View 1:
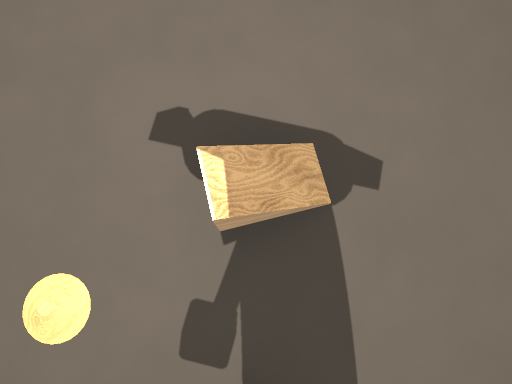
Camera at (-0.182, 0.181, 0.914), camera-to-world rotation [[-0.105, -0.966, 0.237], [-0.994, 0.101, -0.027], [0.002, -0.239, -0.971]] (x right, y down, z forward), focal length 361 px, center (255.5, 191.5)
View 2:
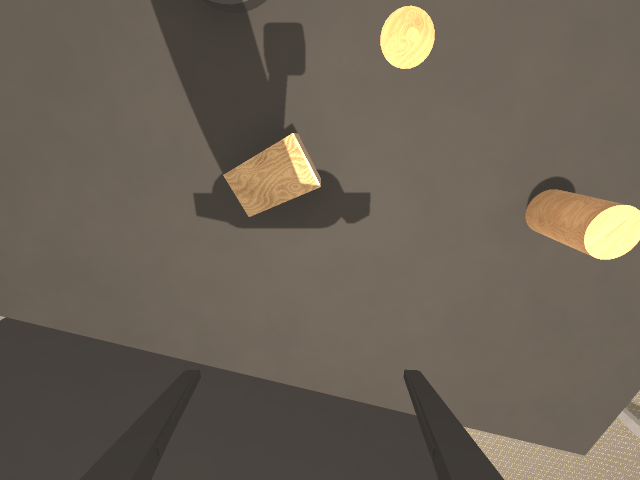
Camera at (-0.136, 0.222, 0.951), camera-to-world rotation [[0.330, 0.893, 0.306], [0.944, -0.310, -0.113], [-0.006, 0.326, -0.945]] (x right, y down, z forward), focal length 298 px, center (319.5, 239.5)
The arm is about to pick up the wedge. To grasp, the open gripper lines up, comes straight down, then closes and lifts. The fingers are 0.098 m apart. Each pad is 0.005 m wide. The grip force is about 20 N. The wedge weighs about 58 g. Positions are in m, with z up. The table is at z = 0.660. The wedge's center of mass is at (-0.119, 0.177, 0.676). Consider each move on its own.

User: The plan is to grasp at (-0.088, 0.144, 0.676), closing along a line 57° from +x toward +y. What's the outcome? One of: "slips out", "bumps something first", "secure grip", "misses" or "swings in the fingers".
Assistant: misses

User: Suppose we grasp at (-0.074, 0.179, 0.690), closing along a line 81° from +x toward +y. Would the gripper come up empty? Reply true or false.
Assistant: true
